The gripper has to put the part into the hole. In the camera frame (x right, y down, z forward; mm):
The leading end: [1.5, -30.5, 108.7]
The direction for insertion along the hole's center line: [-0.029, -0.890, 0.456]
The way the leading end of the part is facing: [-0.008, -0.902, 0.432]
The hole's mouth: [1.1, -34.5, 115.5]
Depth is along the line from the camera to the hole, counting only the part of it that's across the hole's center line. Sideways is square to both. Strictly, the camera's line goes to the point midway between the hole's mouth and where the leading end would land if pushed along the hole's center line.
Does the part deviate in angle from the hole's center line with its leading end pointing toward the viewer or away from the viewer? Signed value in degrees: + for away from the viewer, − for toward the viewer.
-1

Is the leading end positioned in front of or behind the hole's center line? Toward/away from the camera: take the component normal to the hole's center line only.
in front

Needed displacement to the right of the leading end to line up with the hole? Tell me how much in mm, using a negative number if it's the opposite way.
-0.4

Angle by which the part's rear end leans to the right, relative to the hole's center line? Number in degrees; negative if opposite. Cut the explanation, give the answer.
-1
